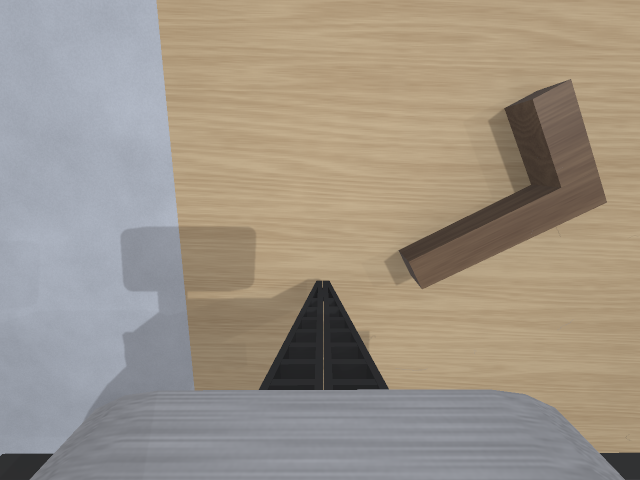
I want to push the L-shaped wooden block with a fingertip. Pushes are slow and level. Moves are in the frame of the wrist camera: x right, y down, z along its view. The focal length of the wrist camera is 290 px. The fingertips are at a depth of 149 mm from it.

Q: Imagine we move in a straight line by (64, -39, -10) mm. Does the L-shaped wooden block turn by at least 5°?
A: No.

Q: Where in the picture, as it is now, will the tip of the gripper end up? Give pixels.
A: (456, 216)

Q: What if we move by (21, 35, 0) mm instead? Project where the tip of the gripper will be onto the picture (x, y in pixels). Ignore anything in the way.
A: (364, 361)

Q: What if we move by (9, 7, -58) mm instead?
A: (353, 350)

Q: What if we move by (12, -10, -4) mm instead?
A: (347, 276)
